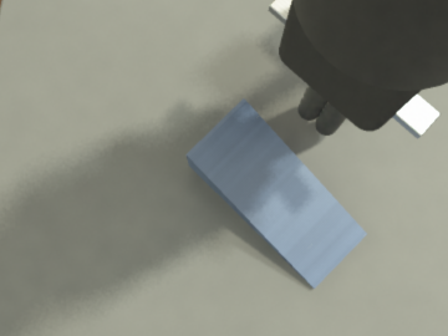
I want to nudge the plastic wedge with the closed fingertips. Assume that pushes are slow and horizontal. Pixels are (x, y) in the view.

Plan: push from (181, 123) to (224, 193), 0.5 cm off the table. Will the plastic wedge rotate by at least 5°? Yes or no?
Yes
